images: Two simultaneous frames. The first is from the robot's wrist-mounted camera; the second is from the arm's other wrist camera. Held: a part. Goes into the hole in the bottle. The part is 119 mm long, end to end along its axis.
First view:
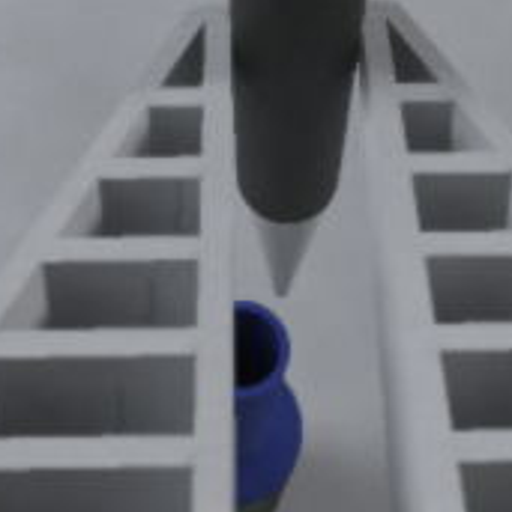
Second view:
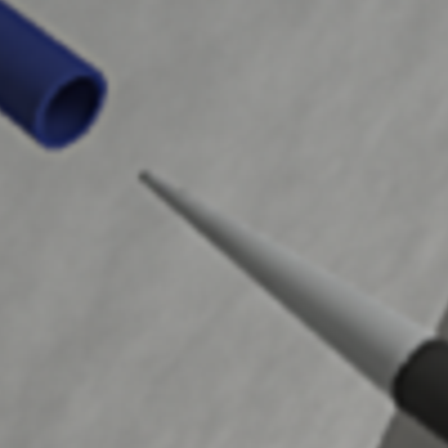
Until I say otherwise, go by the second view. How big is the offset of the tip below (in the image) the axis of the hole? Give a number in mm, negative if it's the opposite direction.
+1.1
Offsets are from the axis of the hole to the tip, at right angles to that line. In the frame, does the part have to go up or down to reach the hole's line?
It has to go up in the frame.
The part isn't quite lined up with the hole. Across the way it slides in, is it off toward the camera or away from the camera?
away
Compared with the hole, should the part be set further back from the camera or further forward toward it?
Further forward
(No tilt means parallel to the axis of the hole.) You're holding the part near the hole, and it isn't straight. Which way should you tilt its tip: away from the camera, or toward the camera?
toward
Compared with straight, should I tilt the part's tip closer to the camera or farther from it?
Closer to the camera.
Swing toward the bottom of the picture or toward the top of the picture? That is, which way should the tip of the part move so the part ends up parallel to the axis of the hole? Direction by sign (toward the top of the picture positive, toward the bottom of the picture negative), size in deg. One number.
+2
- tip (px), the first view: x=281, y=290
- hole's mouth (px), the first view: x=241, y=348
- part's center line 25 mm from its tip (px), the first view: x=283, y=244
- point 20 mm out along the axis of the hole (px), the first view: x=246, y=315
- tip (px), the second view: x=144, y=174
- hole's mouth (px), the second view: x=71, y=109
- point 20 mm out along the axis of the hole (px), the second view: x=156, y=174
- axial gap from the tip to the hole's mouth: 13.7 mm
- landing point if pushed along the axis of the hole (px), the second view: x=88, y=131
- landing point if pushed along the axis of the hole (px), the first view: x=275, y=314
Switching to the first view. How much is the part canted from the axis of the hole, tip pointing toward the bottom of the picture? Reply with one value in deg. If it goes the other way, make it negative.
-1
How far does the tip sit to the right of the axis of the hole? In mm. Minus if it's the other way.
+5.0
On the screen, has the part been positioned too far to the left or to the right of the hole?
It has been positioned too far to the right.
